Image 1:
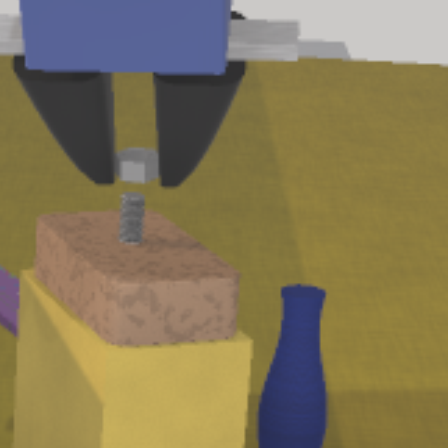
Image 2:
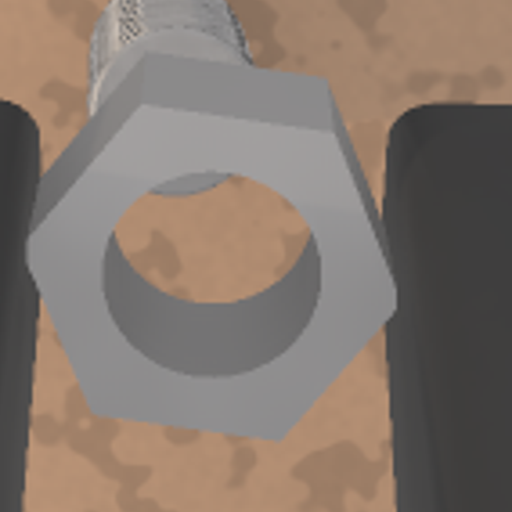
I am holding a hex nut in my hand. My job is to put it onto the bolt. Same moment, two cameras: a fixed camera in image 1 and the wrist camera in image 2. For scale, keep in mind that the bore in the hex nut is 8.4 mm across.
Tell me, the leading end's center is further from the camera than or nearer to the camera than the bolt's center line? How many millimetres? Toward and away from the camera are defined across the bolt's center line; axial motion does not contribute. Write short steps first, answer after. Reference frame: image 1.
Image 1: leading end at (137,175), bolt at (133,195)
Image 2: leading end at (212,208), bolt at (176,113)
Let g be the gap along the axis, d the offset away from image 1's camera, and s the offset to the right in image 1
s ≈ 1.1 mm
In image 1 it looks 6.3 mm out along the axis: 0.96 g + 0.26 d = 6.3
In image 2 it looks 4.1 mm out along the axis: 0.23 g - 0.97 d + 0.07 s = 4.1
Solving: g = 7.2 mm, d = -2.4 mm
Answer: 2.4 mm nearer

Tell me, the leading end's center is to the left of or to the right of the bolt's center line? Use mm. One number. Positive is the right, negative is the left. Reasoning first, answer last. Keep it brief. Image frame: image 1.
Leading end at (137,175), bolt at (133,195)
Gap along the axis ≈ 7.2 mm
Pushed straight on, it lands at (136,197)
Its miss has a component of 3.4 px to the right
Scale that way ≈ 3.17 px/mm
Offset = 3.4 / 3.17 = 1.1 mm
Answer: 1.1

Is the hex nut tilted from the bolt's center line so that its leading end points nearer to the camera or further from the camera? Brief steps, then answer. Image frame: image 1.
If it were straight, the hex nut would be seen about 75° from end-on
It's seen about 69° from end-on
Its back end leans 75 - 69 = 6° nearer to the camera, so its leading end points further from the camera
Answer: further
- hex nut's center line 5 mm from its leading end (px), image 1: (137,160)
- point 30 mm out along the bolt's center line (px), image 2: (208,333)
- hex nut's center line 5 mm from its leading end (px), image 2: (211,256)
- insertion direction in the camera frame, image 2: [-0.06, -0.09, 0.99]
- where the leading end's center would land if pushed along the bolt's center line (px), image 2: (204,165)

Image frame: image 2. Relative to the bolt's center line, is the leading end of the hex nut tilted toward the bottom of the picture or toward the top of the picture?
up
